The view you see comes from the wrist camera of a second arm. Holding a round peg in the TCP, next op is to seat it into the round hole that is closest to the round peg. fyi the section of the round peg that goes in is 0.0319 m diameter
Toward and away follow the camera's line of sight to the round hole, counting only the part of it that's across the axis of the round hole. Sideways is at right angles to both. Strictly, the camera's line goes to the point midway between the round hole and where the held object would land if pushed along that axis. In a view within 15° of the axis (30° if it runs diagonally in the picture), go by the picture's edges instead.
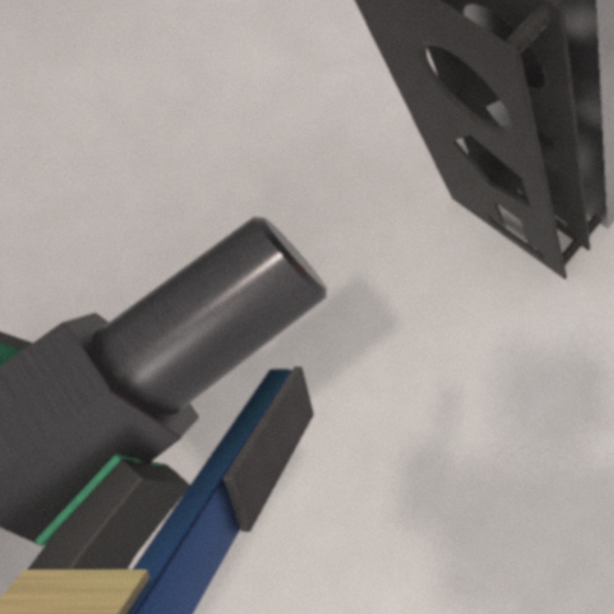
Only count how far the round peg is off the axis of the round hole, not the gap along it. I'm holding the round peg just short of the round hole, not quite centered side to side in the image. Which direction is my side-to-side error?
Leftward.

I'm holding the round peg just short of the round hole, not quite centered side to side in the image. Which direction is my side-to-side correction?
Rightward.

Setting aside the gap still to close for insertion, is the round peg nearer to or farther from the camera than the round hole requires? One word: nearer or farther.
farther

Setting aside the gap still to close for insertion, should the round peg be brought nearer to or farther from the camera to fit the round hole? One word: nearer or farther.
nearer

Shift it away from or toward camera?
Toward

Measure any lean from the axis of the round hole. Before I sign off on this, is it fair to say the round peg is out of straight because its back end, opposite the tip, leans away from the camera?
Yes

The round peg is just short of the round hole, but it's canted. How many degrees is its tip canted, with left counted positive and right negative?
-10°
